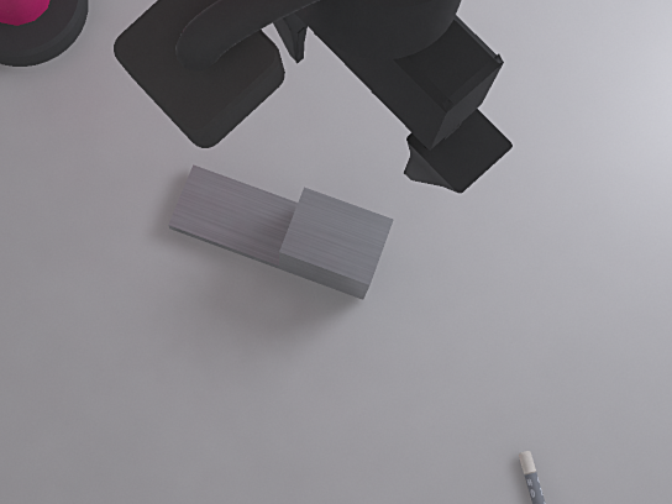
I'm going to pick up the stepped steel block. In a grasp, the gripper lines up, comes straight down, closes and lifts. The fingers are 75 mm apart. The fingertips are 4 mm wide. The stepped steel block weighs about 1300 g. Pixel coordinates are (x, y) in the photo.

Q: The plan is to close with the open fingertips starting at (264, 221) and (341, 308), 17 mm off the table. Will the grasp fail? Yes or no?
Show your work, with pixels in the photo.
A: Way in: clear.
The fingers overlap it by 34 mm from their tips.
They meet a corner or a slope.
That's too steep for friction to hold.
Answer: Yes
